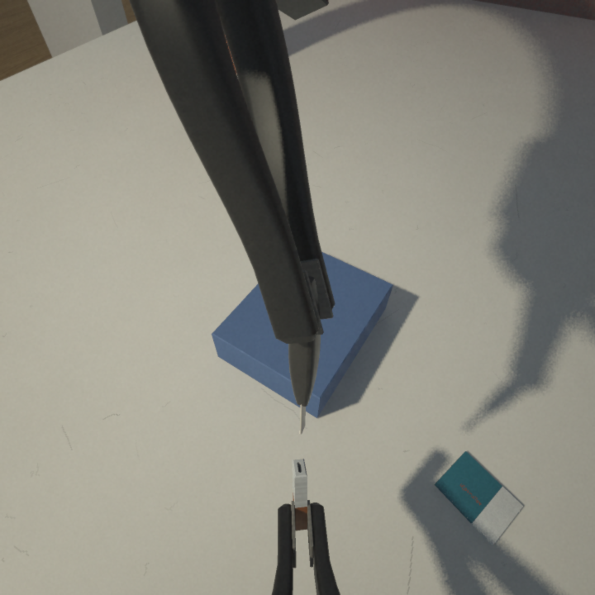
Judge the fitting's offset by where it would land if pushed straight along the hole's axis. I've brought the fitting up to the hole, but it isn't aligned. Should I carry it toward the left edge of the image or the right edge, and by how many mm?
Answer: The left edge, 1 mm
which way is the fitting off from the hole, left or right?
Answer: right
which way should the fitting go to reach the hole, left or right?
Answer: left
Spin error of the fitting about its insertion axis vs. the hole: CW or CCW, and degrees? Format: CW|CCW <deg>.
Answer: CW 27
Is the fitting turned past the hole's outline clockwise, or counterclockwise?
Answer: clockwise
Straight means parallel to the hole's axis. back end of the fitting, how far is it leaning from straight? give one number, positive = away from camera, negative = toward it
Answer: -10°
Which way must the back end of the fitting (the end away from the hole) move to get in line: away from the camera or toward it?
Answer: Away from the camera
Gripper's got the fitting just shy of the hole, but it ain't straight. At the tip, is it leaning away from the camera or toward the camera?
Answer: Away
